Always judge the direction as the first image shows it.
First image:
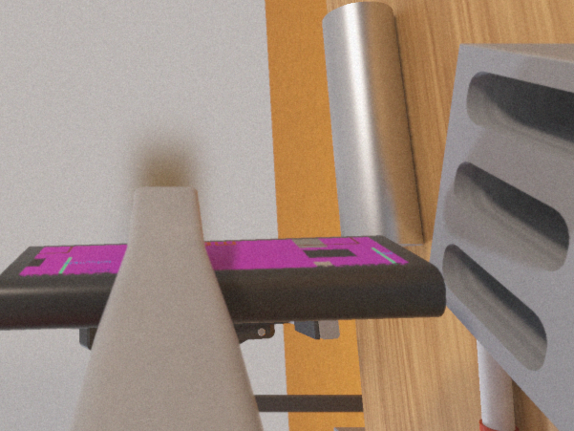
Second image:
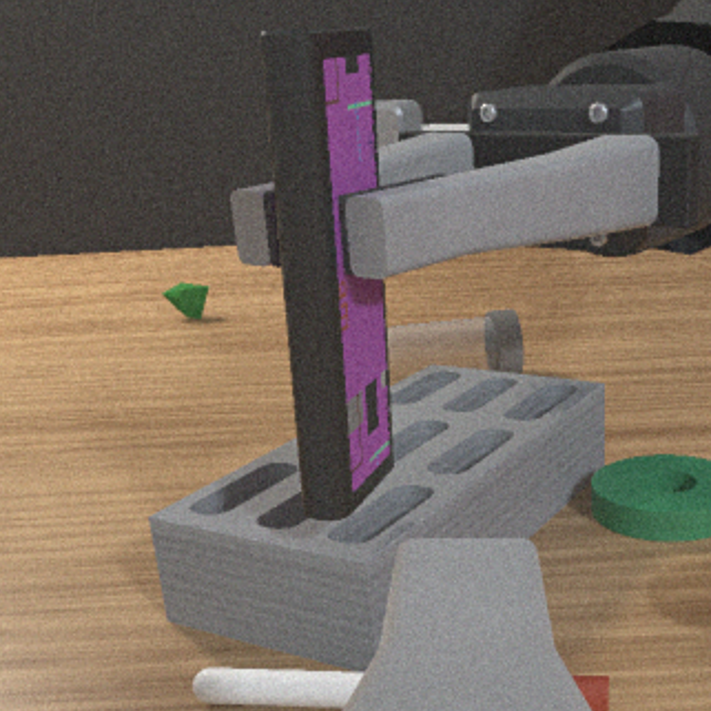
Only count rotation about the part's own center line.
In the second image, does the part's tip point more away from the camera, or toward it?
away

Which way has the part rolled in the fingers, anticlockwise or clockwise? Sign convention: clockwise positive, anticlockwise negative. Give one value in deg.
-20
